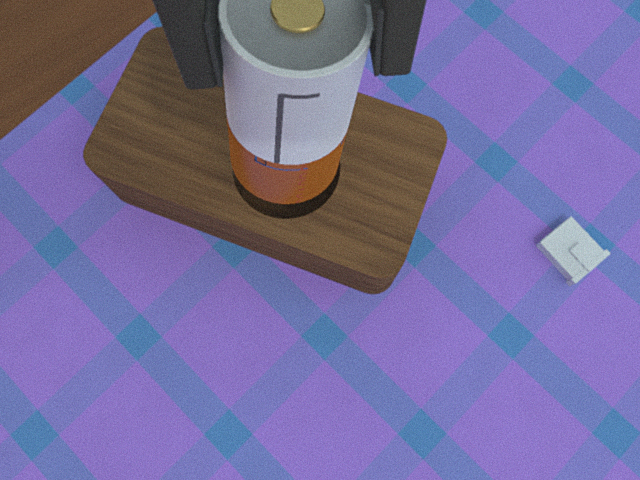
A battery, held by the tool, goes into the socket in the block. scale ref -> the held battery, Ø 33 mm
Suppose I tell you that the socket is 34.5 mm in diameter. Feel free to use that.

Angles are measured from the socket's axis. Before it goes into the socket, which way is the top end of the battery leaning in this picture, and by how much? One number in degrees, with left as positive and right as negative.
-7°

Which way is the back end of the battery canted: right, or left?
It's canted right.

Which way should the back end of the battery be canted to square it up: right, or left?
It should be canted left.

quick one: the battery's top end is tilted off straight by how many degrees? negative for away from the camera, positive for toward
-6°

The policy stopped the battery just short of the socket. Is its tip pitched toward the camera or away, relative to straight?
Its tip is pitched toward the camera.

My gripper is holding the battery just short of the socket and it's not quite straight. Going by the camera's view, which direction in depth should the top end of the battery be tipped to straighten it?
Toward the camera
